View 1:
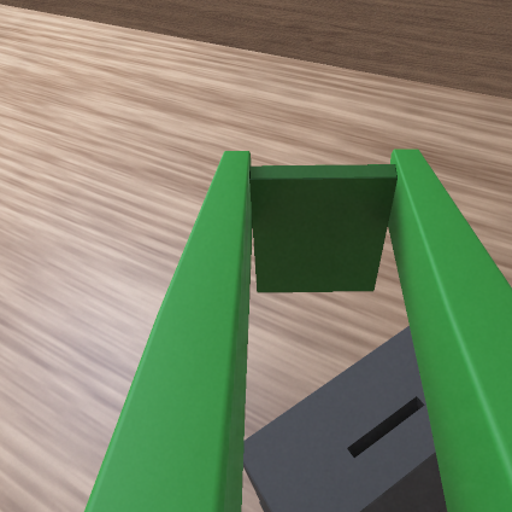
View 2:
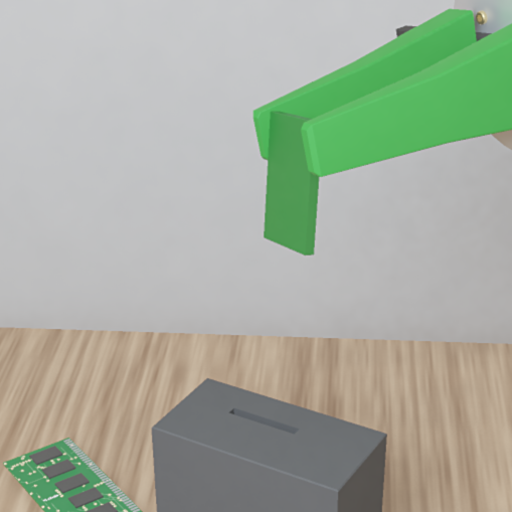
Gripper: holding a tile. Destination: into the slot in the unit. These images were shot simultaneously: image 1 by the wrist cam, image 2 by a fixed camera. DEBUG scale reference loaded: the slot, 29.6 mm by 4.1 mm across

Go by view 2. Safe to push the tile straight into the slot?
No. Tilt the tile's rear end 3° left and 13° toward the camera, pivoting on its tip. Turn it 32° counterclockwise, as seen from its rear end. Move the tile 8.7 mm left and 8.6 mm away from the camera. Then guide it straight in.
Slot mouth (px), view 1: (386, 426)
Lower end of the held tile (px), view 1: (315, 286)
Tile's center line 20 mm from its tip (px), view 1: (318, 241)
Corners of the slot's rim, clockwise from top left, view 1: (346, 448), (416, 396), (424, 405), (354, 458)
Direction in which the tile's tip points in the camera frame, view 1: [-0.01, 0.66, 0.75]
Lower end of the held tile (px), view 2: (288, 246)
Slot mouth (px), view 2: (263, 420)
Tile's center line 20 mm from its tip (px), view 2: (291, 189)
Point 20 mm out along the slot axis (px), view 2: (263, 377)
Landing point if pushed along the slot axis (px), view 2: (286, 433)
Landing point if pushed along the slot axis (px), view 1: (351, 439)
